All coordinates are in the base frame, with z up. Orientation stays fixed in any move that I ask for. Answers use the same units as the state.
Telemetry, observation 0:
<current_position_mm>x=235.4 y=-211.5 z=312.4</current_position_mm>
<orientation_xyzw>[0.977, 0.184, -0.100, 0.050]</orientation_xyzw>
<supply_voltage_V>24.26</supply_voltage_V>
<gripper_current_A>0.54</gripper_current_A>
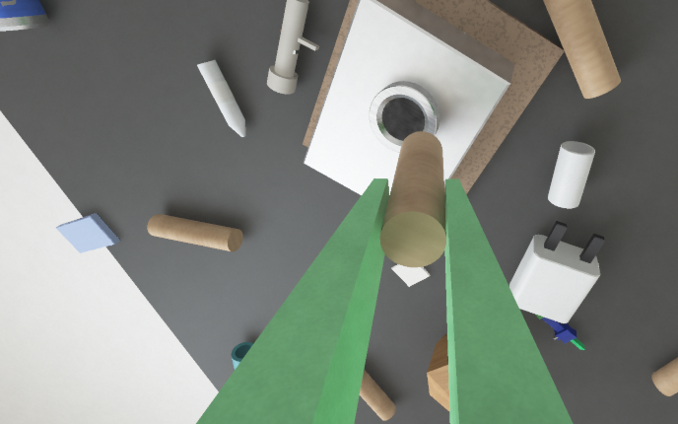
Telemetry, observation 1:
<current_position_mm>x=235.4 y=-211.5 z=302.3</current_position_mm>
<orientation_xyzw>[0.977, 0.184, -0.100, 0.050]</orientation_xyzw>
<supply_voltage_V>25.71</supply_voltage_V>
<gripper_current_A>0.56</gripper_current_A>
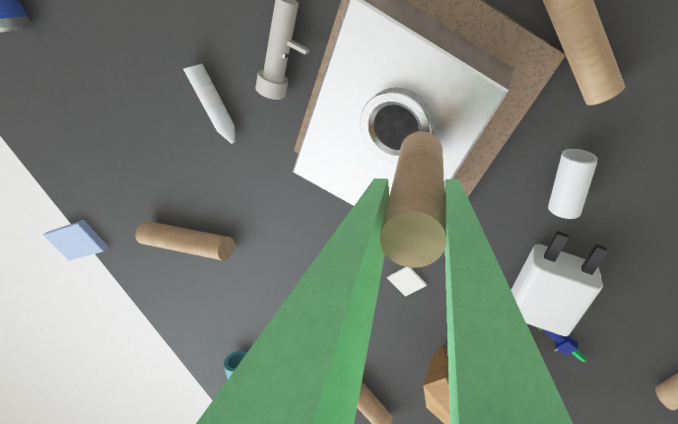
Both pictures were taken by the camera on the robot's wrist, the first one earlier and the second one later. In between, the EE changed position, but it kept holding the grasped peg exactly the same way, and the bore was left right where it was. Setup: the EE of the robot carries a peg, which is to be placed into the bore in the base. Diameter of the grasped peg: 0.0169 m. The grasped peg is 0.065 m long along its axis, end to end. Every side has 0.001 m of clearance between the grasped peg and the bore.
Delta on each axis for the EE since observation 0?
x=0.0 y=0.0 z=-10.1
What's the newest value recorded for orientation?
[0.977, 0.184, -0.100, 0.050]
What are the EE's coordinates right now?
x=235.4 y=-211.5 z=302.3
